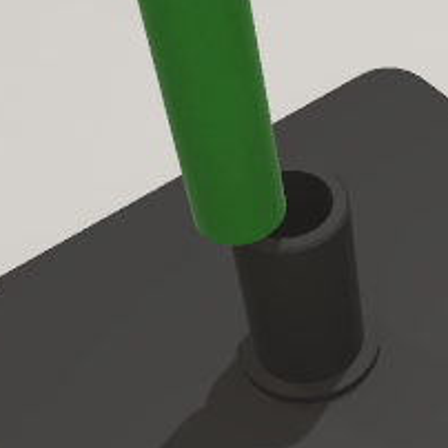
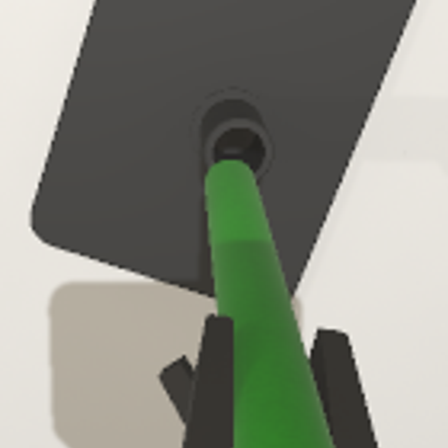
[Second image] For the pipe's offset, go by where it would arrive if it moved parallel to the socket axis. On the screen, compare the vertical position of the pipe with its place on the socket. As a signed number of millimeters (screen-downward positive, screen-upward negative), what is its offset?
+5.7 mm
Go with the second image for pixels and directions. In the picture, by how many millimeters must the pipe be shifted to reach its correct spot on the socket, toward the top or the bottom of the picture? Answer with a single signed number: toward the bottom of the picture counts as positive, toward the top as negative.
-5.7 mm
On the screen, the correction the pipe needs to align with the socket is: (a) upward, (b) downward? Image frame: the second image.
(a) upward
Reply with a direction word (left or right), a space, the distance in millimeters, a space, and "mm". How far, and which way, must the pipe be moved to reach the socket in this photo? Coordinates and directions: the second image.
right 1.7 mm
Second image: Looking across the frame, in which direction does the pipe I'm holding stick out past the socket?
To the left.
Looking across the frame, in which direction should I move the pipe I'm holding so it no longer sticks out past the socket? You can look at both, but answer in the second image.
To the right.
